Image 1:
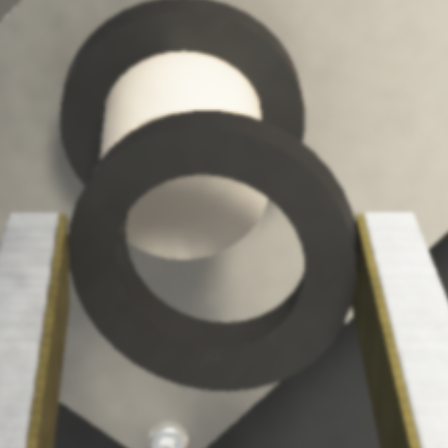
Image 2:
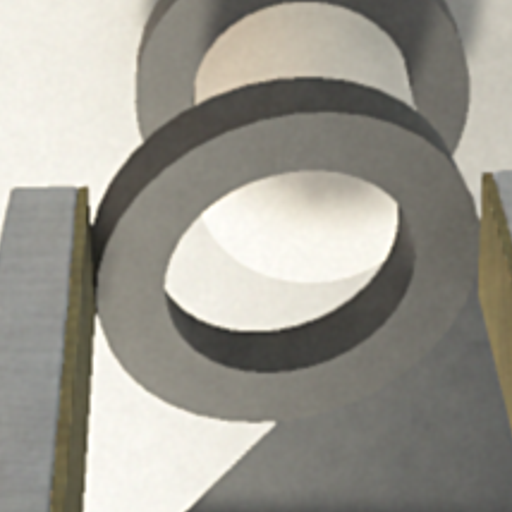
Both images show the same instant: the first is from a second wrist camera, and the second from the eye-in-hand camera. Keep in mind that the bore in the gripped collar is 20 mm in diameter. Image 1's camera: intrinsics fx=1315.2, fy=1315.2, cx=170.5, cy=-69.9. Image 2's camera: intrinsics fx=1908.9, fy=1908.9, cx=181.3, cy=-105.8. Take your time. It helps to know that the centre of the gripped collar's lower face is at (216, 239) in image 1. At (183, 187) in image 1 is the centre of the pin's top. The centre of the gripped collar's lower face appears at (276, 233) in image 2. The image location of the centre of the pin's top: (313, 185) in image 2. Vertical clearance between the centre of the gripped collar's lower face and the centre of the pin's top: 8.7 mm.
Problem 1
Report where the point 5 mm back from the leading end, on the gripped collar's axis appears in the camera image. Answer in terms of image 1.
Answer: (209, 262)
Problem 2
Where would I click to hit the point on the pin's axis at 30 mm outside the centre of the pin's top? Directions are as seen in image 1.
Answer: (186, 362)
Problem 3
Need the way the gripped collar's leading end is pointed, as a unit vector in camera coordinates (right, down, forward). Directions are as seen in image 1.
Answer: [0.18, -0.26, 0.95]
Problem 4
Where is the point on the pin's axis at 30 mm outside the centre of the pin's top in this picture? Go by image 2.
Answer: (341, 417)
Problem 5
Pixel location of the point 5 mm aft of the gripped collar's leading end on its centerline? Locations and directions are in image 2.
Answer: (291, 274)
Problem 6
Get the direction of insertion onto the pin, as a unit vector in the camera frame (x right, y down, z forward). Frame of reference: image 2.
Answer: [0.00, -0.40, 0.92]
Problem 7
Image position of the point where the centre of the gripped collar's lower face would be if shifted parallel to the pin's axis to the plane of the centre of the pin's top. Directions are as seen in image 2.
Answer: (271, 175)
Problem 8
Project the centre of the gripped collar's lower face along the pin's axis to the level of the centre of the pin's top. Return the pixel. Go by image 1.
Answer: (213, 195)
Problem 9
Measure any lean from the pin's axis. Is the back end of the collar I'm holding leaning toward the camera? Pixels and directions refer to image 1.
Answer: Yes.
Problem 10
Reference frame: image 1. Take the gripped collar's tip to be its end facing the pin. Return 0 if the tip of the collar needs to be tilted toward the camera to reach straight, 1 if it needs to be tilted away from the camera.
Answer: 0
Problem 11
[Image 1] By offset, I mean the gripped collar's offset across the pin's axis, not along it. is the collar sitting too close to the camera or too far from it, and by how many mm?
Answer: too far from the camera, 1.3 mm
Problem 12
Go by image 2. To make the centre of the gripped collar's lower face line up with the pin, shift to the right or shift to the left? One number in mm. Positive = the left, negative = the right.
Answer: -3.4
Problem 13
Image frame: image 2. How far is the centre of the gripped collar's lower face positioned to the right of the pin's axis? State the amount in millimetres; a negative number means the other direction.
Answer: -3.4
